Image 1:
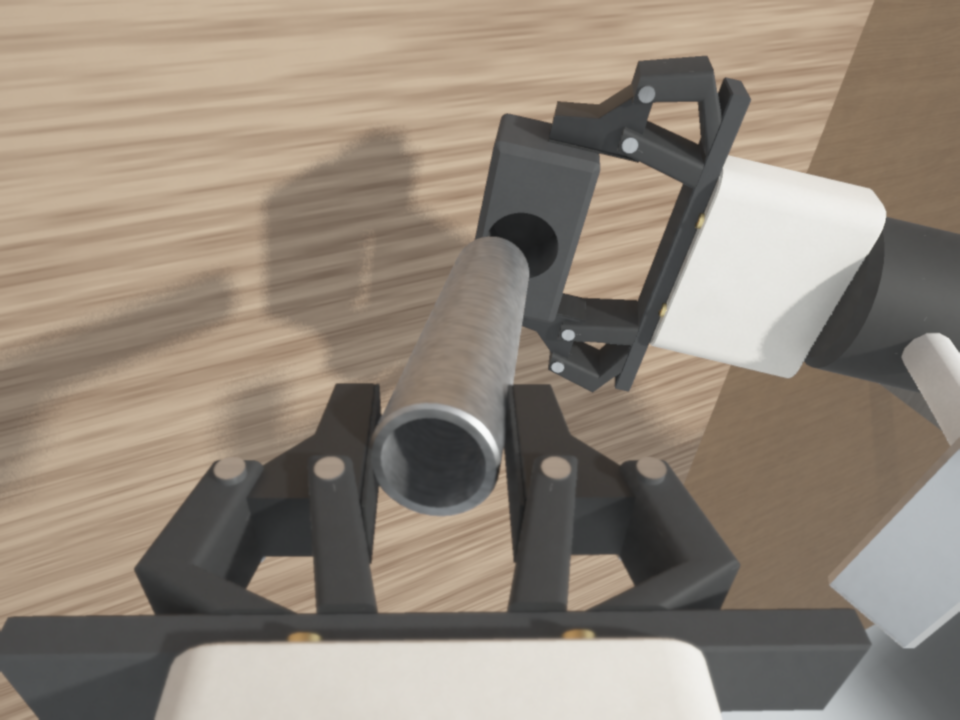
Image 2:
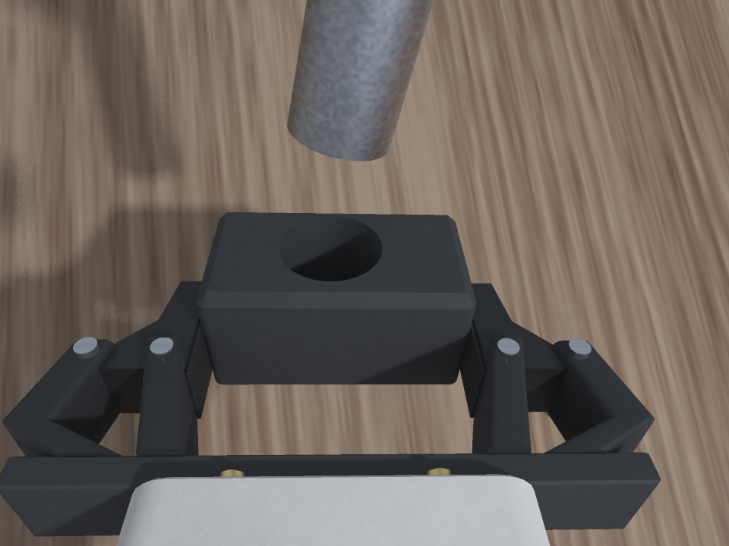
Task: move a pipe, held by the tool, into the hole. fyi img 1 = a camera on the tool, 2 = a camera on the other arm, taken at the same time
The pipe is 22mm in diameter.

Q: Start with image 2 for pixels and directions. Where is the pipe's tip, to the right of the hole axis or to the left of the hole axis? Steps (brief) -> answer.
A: Tip at (339, 134), hole at (330, 246)
Gap along the axis ≈ 23.8 mm
Pushed straight in, it lands at (338, 225)
Its miss has a component of 7.9 px to the right
Scale that way ≈ 4.28 px/mm
Offset = 7.9 / 4.28 = 1.8 mm
Answer: right
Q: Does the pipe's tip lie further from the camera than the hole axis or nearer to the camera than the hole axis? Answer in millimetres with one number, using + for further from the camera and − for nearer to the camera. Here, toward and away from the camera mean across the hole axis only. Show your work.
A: Image 2: tip at (339, 134), hole at (330, 246)
Image 1: tip at (491, 273), hole at (521, 246)
Let g be the gap along the axis, d the offset away from image 2's camera, and s the offset to the right in image 2
s ≈ 1.8 mm
In image 2 it looks 23.5 mm out along the axis: 0.78 g + 0.63 d - 0.01 s = 23.5
In image 1 it looks -7.7 mm across the axis (right is positive): -1.0 d + 0.1 s = -7.7
Solving: g = 23.8 mm, d = 7.9 mm
Answer: 7.9
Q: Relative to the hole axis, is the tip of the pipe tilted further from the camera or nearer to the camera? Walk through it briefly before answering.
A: If it were straight, the pipe would be seen about 63° from end-on
It's seen about 66° from end-on
Its rear end leans 66 - 63 = 3° further from the camera, so its tip points nearer to the camera
Answer: nearer
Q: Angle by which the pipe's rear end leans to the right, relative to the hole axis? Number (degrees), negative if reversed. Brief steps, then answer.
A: Tip at (339, 134)
20 mm back along its center line: (361, 35)
If it were straight, that would be at (340, 34)
The difference has a component of 21.7 px to the right
At about 5.41 px/mm, that's 21.7 / 5.41 = 4.0 mm
Its rear end leans asin(4.0 / 20) = 12° that way, so its tip points to the left
Answer: 12
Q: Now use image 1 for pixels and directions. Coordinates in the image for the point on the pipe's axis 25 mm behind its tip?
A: (482, 302)
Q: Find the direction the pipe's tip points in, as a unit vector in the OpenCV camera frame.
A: [0.11, -0.43, 0.90]
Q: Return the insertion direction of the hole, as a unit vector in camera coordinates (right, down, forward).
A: [0.11, -0.61, 0.79]
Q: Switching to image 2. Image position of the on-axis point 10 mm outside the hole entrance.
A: (330, 210)
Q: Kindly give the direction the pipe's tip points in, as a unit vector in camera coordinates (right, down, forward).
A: [-0.23, 0.74, 0.63]
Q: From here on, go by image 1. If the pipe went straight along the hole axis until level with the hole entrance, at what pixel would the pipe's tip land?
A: (498, 236)
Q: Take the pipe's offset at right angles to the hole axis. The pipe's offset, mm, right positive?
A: -7.8 mm
